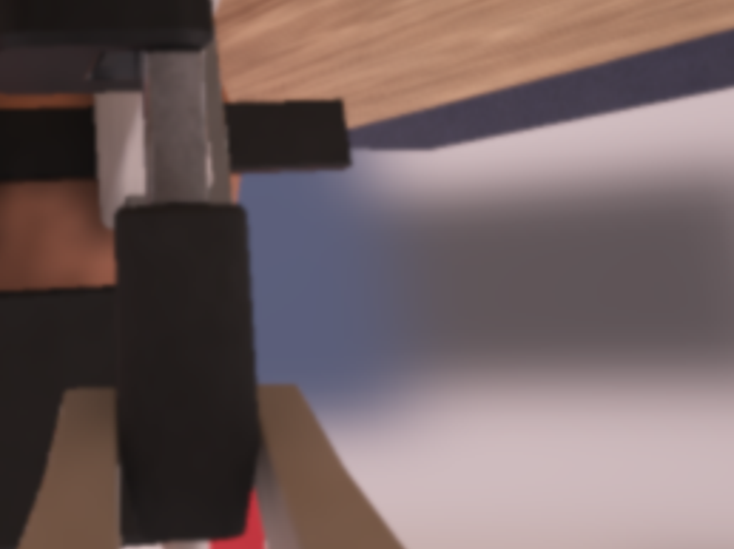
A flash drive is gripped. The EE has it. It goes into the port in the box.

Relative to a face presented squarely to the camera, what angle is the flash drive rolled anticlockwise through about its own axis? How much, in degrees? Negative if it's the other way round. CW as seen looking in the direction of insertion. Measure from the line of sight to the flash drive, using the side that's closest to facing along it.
-4

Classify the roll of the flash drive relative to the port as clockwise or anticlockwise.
Anticlockwise

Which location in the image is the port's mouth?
[122, 65]

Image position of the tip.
[170, 64]

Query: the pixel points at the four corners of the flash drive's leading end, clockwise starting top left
[145, 50], [203, 49], [191, 76], [141, 77]

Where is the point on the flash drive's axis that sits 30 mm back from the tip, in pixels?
[184, 449]

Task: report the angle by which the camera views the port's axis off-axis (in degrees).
80°

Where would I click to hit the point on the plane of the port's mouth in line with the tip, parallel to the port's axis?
[169, 61]
